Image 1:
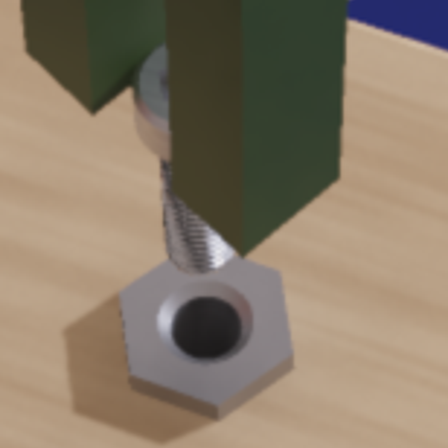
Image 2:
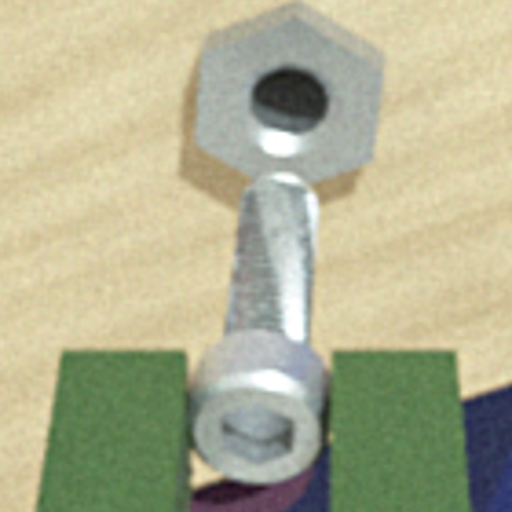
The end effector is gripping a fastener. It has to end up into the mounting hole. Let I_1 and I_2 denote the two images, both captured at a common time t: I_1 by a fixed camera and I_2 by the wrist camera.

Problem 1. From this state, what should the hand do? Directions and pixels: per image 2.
It's lined up and straight, so slide it straight in.
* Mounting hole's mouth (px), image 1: (205, 322)
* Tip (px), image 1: (200, 246)
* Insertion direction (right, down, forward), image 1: [0.01, 0.54, 0.84]
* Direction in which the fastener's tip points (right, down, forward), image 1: [0.01, 0.54, 0.84]
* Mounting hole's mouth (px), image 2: (288, 108)
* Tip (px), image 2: (279, 206)
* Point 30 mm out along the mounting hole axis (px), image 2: (265, 341)
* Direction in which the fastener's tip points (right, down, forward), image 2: [0.04, -0.58, 0.81]
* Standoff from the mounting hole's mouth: 13.5 mm
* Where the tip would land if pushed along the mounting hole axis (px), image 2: (288, 110)
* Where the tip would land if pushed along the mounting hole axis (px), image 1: (204, 323)
